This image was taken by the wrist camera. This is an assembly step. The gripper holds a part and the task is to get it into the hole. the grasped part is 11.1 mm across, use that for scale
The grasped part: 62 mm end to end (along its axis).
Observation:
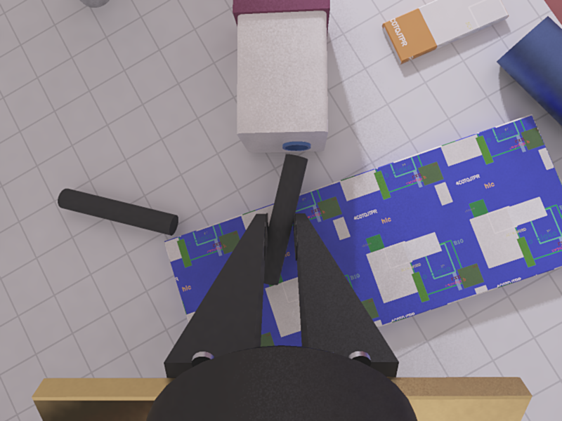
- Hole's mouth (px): (296, 147)
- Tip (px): (296, 156)
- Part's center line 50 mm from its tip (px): (272, 258)
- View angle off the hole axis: 76°
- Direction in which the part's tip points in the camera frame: [0.23, -0.97, -0.02]
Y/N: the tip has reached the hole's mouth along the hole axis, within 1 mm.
No
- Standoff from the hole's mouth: 5.1 mm
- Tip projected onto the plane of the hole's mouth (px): (296, 146)
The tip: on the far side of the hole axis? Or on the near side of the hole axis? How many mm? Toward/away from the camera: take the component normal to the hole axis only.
Near side, 2.9 mm
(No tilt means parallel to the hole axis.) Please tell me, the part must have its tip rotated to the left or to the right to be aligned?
To the left.
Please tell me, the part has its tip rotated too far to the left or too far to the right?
Too far to the right.
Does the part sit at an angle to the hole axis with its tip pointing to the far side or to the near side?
Near side
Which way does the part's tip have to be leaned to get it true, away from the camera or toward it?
Away
